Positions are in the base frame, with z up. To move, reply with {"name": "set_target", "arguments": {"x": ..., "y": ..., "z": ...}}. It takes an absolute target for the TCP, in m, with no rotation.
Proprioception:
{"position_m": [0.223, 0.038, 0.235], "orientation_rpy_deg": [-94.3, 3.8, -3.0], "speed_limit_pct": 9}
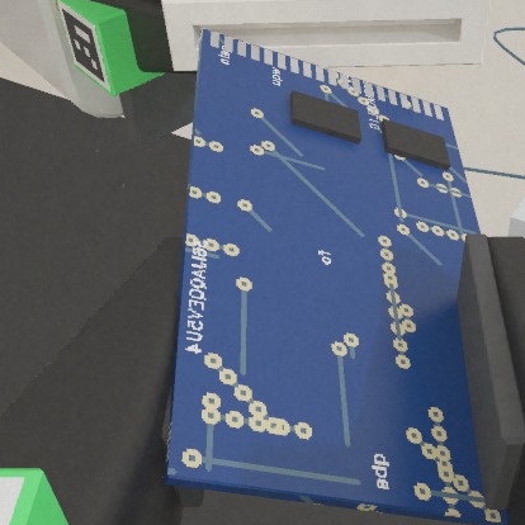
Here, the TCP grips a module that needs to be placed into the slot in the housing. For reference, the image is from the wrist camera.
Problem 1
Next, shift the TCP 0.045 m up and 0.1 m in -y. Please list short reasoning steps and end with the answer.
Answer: Now at [0.223, 0.038, 0.235]
Move by [0.000, -0.100, 0.045]
x: 0.223 + 0.000 = 0.223
y: 0.038 - 0.100 = -0.062
z: 0.235 + 0.045 = 0.280
Final answer: {"name": "set_target", "arguments": {"x": 0.223, "y": -0.062, "z": 0.280}}
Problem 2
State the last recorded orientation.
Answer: [-94.3, 3.8, -3.0]
